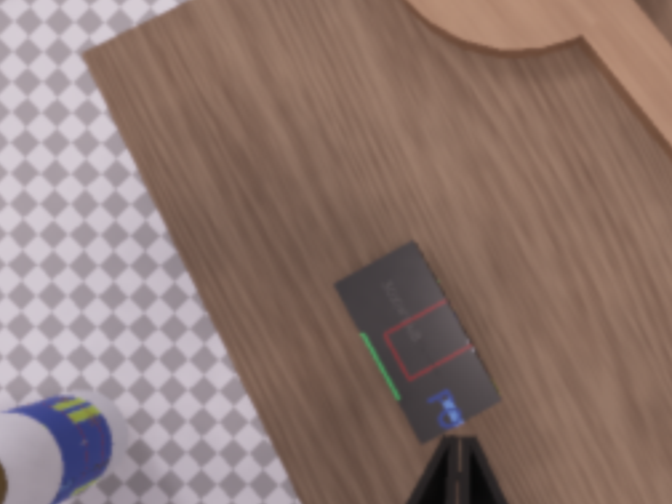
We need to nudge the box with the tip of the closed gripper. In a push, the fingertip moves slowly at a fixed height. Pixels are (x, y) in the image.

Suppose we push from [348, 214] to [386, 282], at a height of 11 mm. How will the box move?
It slides along with almost no turn.
